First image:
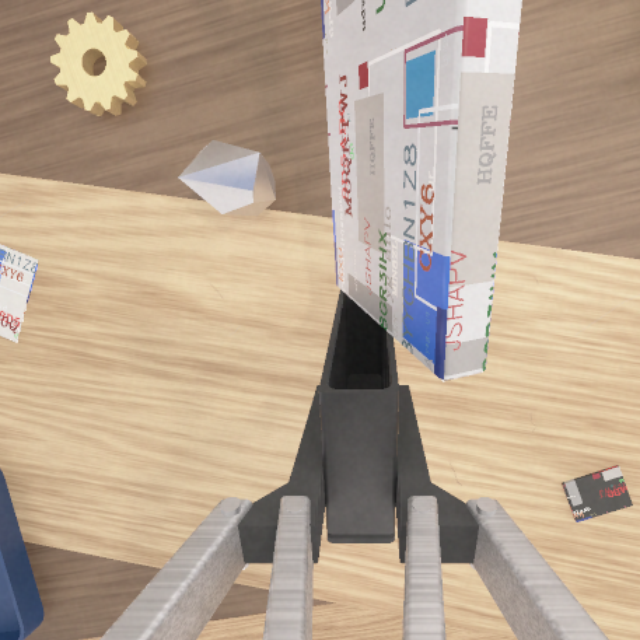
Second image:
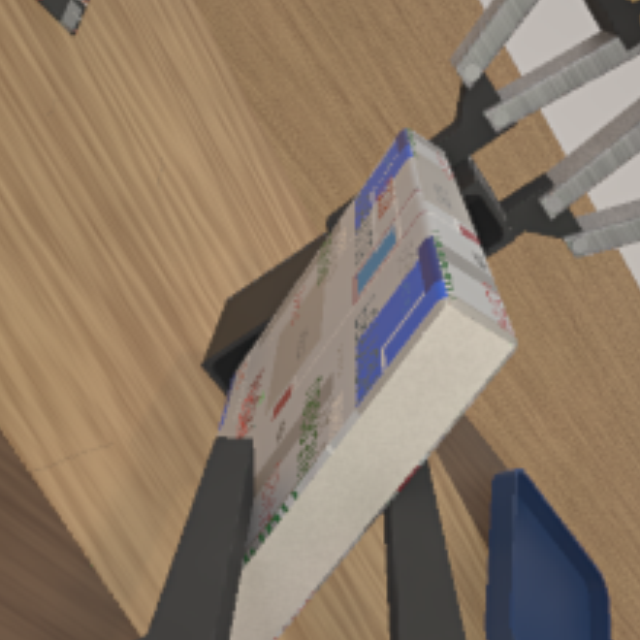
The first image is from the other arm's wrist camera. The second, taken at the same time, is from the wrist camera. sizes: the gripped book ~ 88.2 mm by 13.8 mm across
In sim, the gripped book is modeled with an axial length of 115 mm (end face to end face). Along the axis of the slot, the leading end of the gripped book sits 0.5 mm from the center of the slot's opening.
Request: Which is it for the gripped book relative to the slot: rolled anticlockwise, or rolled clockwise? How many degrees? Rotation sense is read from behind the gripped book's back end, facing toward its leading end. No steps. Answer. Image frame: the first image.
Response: Anticlockwise, 21°

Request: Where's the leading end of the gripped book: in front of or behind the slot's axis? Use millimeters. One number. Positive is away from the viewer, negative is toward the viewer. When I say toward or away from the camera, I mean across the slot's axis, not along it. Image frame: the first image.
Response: 0

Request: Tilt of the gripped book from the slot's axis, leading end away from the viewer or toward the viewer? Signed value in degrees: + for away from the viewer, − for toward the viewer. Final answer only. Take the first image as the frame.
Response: 0

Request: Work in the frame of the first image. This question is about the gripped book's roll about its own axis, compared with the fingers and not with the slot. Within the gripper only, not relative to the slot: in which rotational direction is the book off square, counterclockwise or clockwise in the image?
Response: Clockwise

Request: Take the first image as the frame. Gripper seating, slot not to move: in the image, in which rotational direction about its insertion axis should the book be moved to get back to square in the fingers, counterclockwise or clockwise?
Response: Counterclockwise

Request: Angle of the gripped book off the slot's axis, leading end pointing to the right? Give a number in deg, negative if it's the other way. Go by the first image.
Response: 1

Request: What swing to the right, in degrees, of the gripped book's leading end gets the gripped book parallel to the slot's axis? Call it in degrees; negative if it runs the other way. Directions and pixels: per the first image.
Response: -1
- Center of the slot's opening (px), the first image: (362, 320)
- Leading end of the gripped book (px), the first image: (393, 319)
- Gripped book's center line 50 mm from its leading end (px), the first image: (393, 159)
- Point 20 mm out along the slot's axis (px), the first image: (362, 262)
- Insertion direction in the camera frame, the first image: [0.00, 0.92, 0.40]
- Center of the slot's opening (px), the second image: (352, 304)
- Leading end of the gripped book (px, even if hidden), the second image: (332, 274)
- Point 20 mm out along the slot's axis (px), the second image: (351, 333)
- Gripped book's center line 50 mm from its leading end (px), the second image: (327, 354)
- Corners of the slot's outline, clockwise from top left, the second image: (208, 366), (476, 190), (507, 237), (241, 405)
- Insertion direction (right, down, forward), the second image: [0.04, -0.42, 0.91]
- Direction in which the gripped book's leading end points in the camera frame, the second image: [0.02, -0.43, 0.90]
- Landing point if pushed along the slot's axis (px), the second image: (332, 273)
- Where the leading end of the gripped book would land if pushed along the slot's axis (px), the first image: (393, 320)
